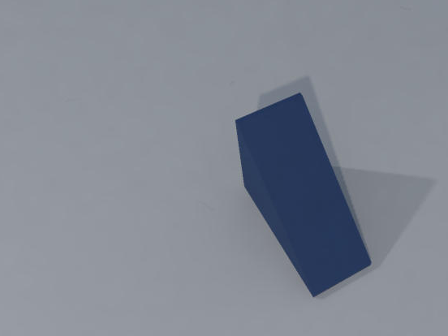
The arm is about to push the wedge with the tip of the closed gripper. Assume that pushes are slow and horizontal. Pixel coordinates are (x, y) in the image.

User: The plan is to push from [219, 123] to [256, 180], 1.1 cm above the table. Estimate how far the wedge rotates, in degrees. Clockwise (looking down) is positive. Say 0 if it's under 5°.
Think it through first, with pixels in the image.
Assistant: In the image, it goes mostly down.
The center of mass is at [294, 189]. Projected to the push's height, it's at [294, 196].
The push's line passes left of the center of mass.
Pushing down, left of the center of mass, turns it counterclockwise.
Answer: -9
